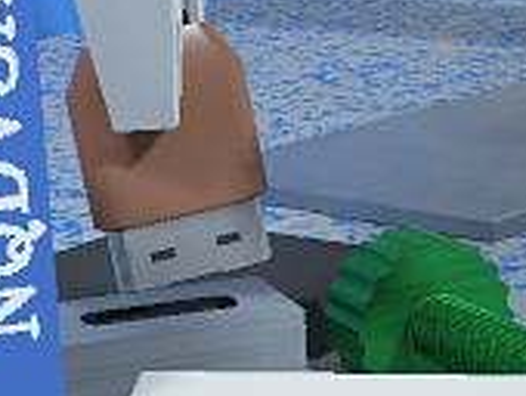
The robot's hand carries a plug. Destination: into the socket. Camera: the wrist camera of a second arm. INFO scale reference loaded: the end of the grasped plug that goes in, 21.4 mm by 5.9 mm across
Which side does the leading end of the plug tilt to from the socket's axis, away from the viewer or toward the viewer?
Toward

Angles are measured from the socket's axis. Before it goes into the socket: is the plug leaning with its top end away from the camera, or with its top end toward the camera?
away

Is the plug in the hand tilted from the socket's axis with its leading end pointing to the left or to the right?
Right

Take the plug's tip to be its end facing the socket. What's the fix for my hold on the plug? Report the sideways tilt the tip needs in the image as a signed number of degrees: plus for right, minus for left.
-8.3°

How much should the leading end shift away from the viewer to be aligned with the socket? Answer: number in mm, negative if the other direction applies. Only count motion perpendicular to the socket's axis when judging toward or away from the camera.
-1.6

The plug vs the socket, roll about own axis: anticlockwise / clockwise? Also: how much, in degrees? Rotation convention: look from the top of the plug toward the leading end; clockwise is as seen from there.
Anticlockwise, 1.1°

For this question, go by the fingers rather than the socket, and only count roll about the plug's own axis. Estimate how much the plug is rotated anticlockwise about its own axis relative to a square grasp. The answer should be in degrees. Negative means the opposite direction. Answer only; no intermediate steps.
26.2

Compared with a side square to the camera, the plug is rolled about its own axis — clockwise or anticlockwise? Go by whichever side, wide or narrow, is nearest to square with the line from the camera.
Anticlockwise

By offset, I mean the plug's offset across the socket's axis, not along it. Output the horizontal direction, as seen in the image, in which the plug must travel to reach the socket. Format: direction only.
left

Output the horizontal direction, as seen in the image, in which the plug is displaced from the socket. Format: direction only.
right

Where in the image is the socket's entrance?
(159, 310)

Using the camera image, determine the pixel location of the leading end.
(195, 274)

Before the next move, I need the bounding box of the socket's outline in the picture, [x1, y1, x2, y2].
[75, 293, 243, 327]

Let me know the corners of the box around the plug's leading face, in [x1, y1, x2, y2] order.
[120, 254, 271, 294]

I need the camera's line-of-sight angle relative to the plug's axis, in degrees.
79.7°

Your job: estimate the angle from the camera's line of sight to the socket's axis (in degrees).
73.0°

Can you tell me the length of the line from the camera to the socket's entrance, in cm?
23.4 cm

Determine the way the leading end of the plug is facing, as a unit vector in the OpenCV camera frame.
[0.22, 0.97, 0.09]

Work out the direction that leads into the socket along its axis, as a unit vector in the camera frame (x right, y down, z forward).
[0.09, 0.97, 0.21]

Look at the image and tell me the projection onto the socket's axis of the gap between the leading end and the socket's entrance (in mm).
4.4 mm

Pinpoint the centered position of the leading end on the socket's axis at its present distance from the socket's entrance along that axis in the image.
(157, 279)

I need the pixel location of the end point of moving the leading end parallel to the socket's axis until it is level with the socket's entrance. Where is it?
(197, 304)
